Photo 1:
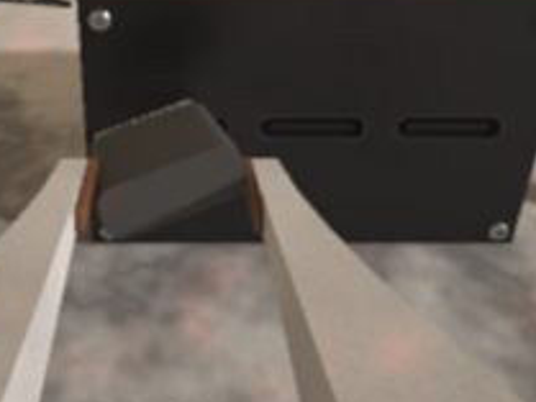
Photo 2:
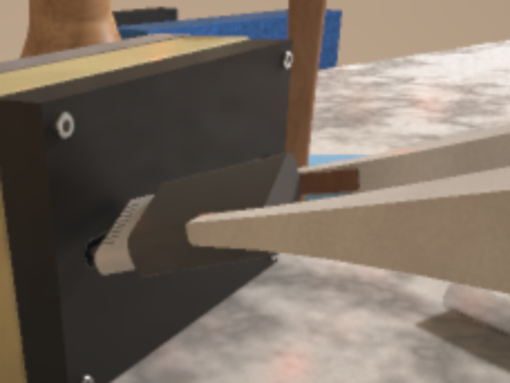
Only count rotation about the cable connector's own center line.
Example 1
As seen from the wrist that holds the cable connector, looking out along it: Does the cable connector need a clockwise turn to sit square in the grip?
yes
